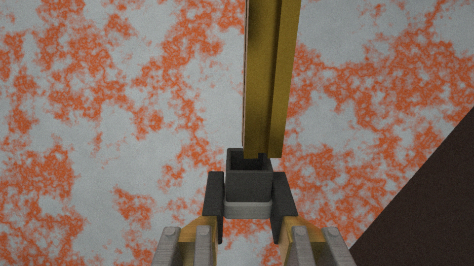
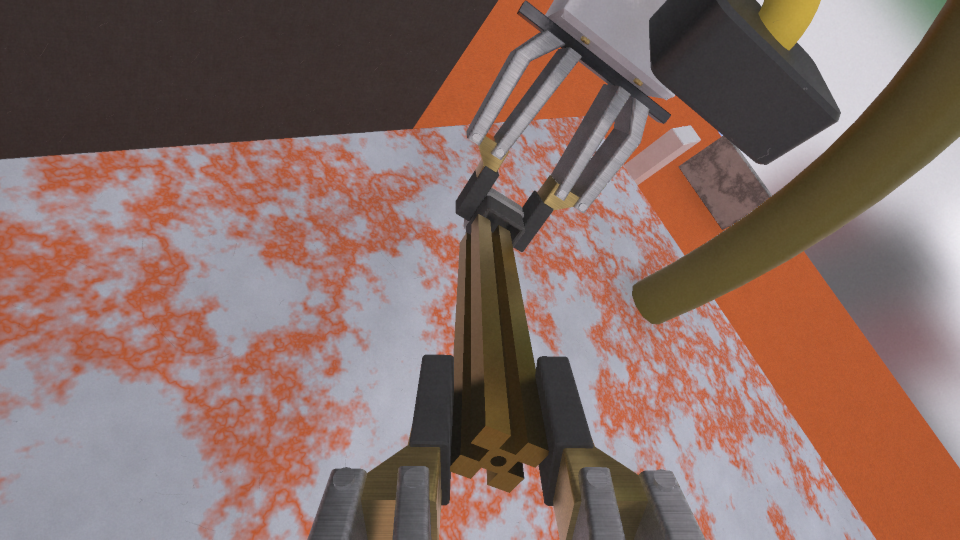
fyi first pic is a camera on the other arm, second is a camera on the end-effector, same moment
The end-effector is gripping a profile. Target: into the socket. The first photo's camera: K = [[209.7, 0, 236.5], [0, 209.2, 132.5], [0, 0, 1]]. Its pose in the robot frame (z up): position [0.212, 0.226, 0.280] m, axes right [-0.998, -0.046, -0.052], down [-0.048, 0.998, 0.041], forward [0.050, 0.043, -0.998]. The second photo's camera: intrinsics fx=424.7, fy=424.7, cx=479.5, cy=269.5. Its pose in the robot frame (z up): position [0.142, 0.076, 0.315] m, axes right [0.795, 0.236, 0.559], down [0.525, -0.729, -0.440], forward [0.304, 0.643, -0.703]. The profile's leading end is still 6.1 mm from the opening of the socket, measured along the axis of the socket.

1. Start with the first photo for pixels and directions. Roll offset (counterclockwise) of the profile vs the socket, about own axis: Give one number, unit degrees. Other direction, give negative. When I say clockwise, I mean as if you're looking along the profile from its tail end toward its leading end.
2

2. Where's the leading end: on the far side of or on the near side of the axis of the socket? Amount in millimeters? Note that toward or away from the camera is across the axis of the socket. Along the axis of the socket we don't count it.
2.0 mm to the far side

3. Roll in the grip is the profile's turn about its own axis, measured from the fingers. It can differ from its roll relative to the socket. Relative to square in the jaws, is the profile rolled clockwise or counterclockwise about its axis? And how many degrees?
29 degrees clockwise

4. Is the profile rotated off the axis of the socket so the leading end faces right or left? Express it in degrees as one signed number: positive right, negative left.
0

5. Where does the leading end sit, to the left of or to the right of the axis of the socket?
Right

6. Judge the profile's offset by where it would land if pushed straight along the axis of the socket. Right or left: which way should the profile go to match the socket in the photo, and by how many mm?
Left, 6.2 mm

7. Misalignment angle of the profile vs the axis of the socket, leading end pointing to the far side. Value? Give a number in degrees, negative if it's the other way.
0

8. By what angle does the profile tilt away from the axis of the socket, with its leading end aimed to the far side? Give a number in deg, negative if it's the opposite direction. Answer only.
0

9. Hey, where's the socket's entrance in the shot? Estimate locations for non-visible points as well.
[248, 158]

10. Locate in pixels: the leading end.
[259, 148]

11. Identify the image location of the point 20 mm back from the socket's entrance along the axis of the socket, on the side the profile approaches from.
[250, 127]

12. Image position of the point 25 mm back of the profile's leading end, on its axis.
[262, 107]

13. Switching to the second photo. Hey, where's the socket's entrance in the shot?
[495, 236]

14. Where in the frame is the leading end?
[484, 237]

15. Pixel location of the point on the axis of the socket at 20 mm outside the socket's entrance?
[496, 252]

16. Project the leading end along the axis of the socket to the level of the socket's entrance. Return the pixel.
[484, 232]

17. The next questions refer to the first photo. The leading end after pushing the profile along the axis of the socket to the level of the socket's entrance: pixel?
[259, 157]
